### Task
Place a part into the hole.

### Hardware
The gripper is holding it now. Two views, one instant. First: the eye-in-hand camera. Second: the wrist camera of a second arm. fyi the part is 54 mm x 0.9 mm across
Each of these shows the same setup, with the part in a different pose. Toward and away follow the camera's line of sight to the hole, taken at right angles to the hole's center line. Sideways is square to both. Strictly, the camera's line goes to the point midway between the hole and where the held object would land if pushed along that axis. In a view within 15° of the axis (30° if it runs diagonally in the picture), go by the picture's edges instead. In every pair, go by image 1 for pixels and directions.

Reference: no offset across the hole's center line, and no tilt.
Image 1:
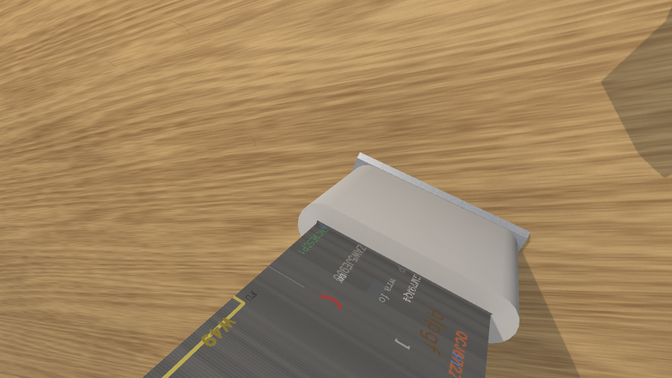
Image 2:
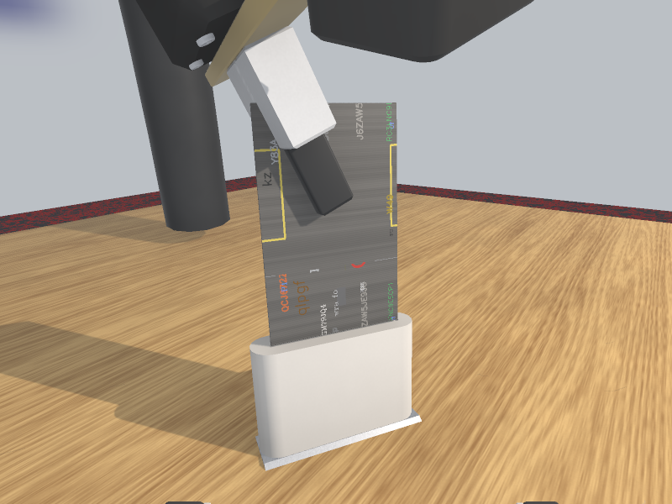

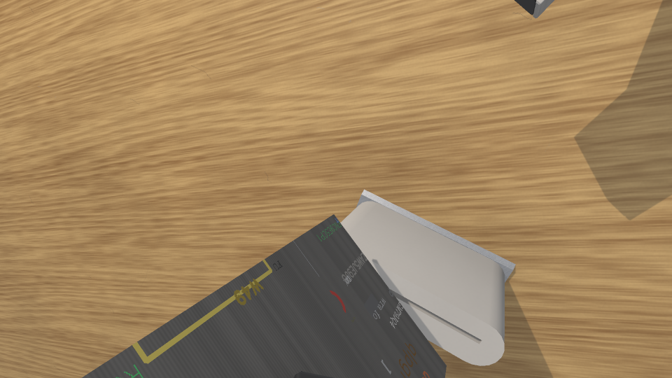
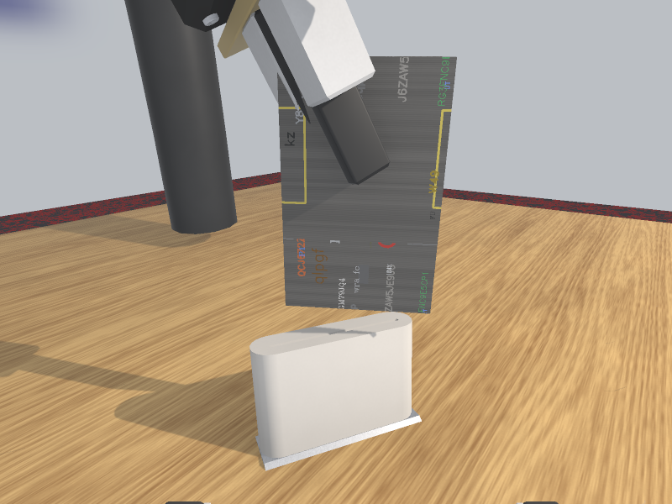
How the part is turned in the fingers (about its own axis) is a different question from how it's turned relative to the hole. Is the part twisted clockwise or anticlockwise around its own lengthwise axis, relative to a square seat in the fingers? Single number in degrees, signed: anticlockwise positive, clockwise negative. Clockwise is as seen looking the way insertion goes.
-28
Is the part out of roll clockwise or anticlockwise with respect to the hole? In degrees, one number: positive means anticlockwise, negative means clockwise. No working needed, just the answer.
-28
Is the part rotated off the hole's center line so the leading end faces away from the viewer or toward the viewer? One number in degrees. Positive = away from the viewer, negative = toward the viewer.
8
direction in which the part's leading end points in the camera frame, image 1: [0.35, -0.17, 0.92]

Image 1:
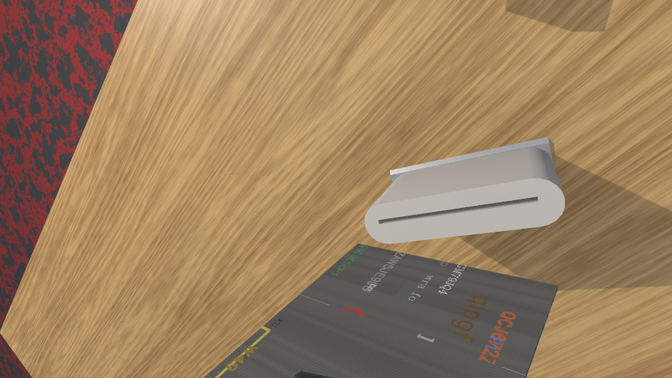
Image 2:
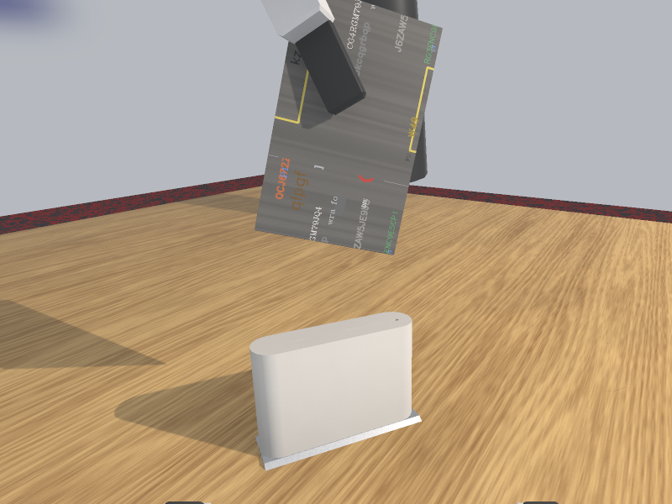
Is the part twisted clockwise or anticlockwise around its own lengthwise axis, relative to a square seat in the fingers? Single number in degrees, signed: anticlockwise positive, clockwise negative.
27
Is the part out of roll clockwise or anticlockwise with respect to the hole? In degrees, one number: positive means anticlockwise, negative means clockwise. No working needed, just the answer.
-10
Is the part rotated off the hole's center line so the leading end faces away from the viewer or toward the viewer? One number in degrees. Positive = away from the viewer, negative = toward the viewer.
-10
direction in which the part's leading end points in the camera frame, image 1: [0.61, -0.39, 0.69]

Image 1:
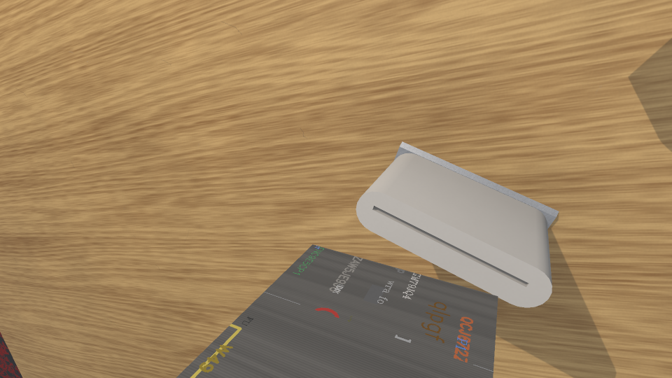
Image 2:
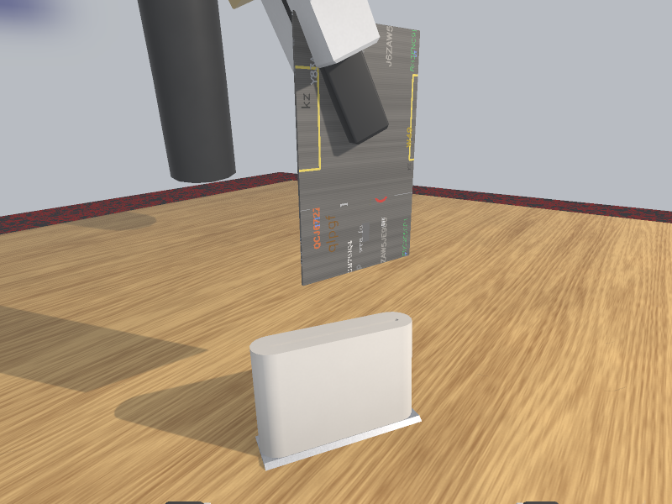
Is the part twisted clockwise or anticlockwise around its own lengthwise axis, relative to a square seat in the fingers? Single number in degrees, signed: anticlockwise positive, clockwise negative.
15
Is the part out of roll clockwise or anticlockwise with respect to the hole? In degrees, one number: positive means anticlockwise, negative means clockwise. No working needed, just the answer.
15
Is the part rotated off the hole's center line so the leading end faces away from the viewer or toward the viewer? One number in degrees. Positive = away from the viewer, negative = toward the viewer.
4
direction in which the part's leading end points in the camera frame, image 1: [0.40, -0.32, 0.86]

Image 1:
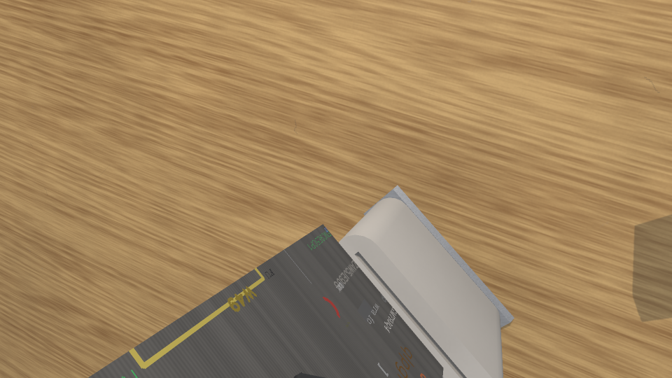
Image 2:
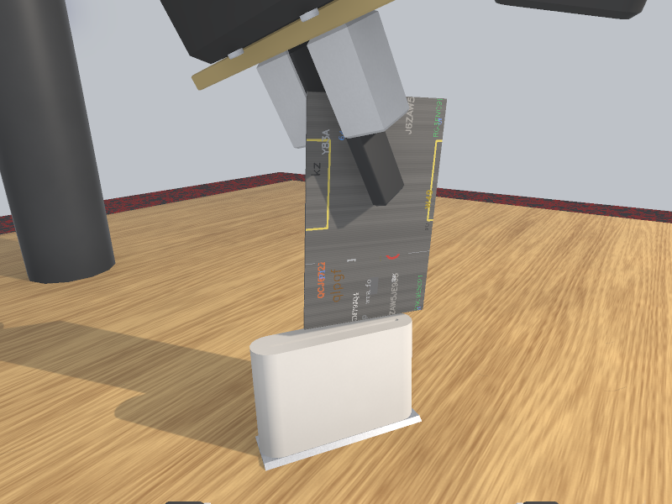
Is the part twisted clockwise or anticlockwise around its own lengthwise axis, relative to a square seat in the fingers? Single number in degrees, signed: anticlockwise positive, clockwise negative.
-24
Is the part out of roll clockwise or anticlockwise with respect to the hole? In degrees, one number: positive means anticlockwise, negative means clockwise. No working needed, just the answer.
0
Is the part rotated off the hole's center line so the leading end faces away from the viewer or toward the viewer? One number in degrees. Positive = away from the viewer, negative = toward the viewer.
7
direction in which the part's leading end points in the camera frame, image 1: [0.31, -0.14, 0.94]

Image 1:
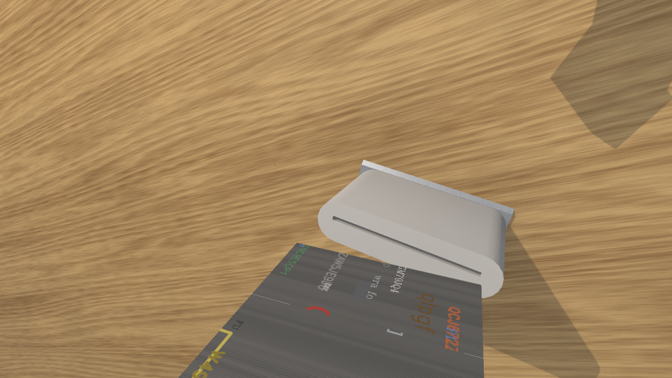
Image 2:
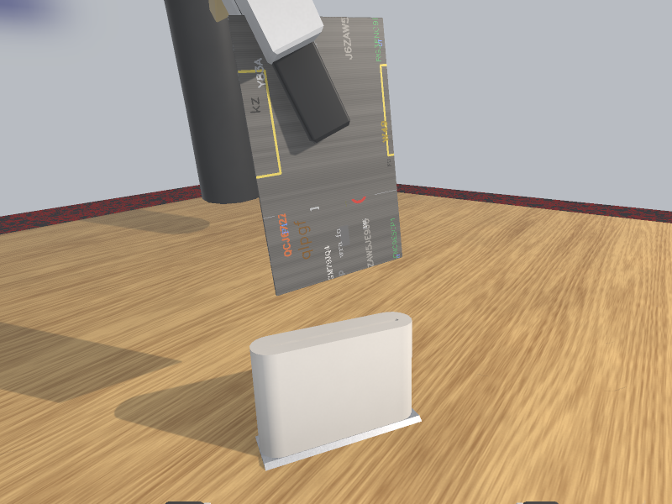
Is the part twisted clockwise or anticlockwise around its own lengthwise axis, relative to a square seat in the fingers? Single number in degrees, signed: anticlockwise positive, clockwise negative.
15
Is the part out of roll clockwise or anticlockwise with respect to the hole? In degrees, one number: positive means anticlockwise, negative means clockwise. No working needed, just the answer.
8
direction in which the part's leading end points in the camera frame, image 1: [0.32, -0.34, 0.88]
